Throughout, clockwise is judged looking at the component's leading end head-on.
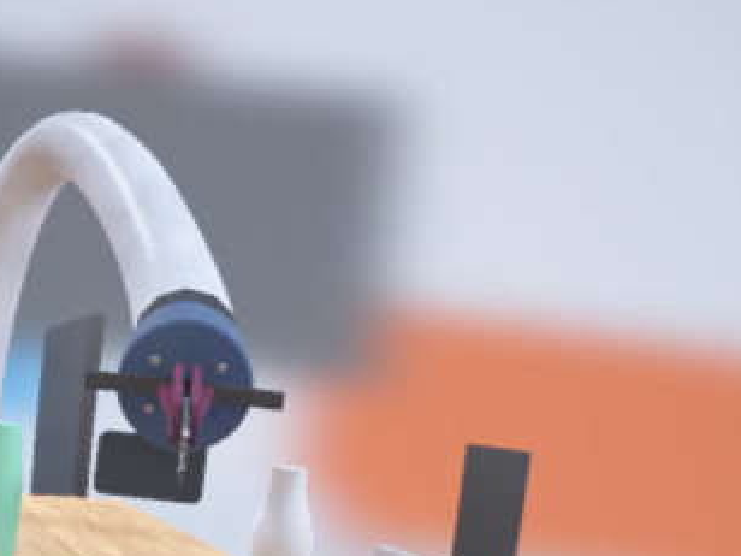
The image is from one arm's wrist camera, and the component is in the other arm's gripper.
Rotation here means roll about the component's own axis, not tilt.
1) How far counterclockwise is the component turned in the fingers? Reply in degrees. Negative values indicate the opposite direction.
1
